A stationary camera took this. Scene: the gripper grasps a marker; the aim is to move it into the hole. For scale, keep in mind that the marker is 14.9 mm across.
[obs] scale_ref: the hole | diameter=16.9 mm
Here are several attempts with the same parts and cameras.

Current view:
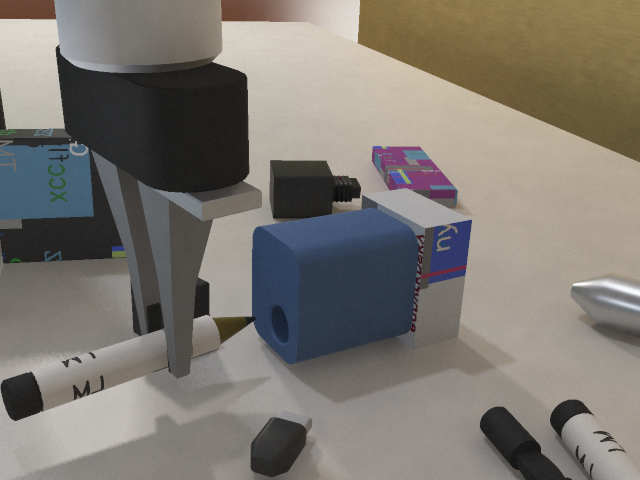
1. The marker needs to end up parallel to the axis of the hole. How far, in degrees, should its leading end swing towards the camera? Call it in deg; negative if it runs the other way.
4.4

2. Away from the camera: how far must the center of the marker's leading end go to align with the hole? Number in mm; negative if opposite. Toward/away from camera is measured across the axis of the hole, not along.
3

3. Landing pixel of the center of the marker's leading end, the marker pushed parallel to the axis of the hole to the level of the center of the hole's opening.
(278, 312)

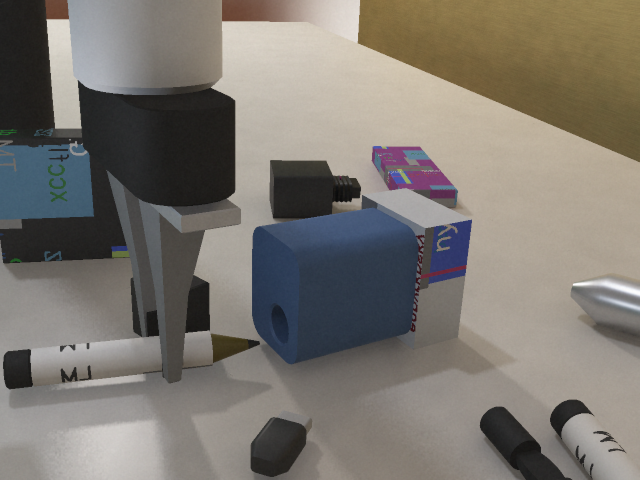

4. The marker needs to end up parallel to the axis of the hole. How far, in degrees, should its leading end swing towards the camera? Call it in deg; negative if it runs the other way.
-13.1

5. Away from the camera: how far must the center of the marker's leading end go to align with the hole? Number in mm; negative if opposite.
-3

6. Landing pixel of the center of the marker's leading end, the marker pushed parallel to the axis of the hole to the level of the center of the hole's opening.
(278, 338)

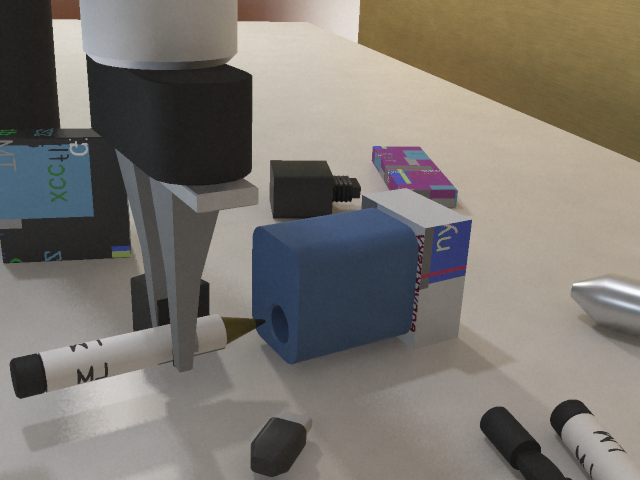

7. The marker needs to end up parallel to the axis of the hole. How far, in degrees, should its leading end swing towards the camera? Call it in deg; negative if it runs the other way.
0.0

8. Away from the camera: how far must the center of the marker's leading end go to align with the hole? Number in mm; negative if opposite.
1

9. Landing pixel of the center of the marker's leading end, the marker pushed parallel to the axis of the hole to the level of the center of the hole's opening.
(277, 318)

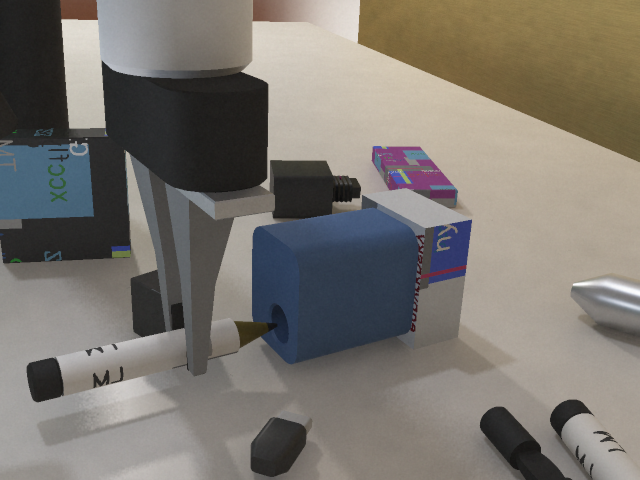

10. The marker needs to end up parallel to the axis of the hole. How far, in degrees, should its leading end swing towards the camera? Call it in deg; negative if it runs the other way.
0.0

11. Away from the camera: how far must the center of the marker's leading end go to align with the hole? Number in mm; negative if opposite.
0

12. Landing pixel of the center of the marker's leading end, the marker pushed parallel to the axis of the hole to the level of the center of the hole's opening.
(278, 324)

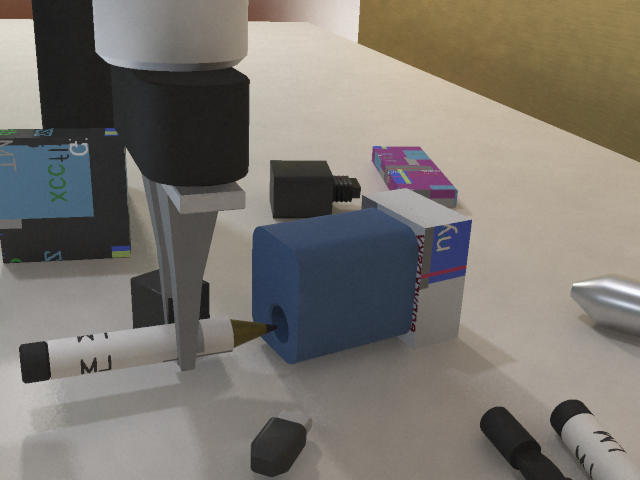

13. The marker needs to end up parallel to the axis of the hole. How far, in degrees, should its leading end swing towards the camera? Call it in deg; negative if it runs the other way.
-7.2

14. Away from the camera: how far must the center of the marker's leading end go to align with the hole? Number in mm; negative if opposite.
5

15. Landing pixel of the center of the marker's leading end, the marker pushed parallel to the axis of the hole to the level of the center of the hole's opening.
(283, 325)

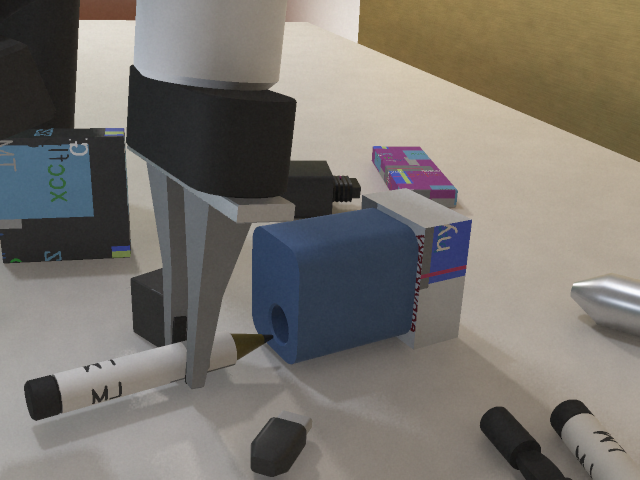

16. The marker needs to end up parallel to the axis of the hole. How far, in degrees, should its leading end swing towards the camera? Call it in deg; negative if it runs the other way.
1.9

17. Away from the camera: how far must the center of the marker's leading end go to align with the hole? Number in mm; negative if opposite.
-3

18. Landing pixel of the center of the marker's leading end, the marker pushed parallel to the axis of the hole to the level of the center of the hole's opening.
(278, 335)

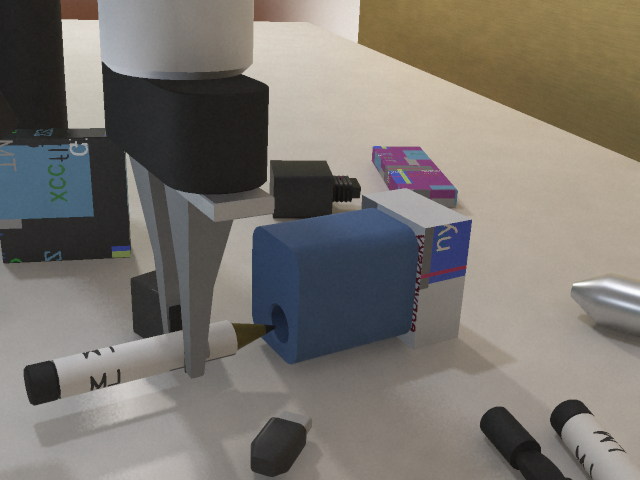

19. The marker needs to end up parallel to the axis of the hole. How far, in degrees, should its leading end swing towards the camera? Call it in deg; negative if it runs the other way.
0.1

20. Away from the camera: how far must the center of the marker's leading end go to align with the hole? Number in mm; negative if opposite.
0

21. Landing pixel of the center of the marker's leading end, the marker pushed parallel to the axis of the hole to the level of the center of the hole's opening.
(278, 325)

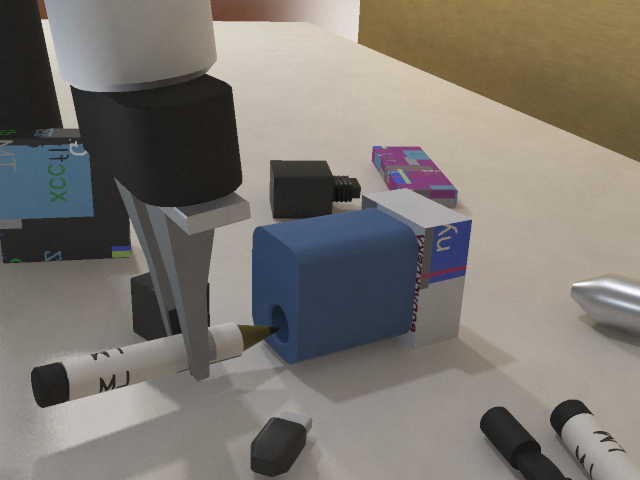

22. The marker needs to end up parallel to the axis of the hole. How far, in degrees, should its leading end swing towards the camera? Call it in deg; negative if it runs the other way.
3.8

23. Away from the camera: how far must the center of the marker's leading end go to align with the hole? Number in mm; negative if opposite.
-1

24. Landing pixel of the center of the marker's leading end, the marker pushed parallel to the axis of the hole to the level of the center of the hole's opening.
(278, 328)
